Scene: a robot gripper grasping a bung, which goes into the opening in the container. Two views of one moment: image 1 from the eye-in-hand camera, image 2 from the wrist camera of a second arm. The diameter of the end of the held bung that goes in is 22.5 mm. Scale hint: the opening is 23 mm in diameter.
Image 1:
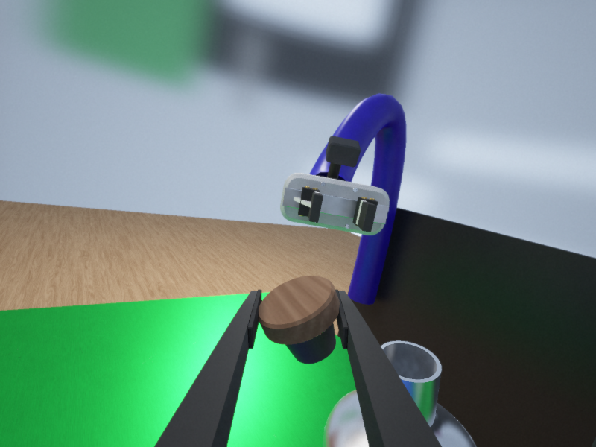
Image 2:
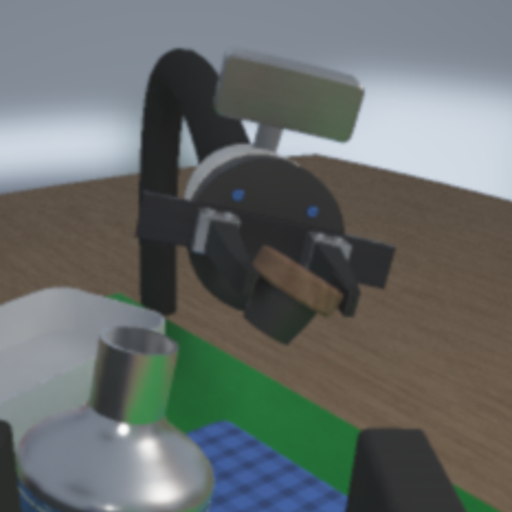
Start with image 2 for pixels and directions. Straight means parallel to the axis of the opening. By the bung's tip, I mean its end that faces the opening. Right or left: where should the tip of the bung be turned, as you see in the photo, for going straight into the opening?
right
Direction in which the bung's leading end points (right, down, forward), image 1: [0.34, 0.89, 0.31]
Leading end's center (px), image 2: (265, 330)
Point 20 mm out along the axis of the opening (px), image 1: (412, 318)
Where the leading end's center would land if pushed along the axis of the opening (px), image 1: (314, 367)
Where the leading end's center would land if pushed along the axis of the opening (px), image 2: (258, 358)
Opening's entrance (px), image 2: (139, 340)
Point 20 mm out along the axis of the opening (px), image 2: (150, 282)
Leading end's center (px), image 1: (314, 345)
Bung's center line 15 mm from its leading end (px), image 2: (289, 292)
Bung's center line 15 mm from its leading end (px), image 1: (302, 316)

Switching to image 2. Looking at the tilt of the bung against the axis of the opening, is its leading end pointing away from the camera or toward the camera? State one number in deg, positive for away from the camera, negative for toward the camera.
-7

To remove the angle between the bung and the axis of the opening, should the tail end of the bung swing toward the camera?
Yes
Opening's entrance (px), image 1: (408, 359)

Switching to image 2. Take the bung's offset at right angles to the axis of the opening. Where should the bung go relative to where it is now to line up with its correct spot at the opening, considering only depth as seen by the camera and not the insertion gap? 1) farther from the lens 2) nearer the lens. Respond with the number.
2

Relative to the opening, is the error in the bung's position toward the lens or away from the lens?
Away from the lens

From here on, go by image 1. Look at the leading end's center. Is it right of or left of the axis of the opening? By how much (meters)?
Left, 0.0383 m
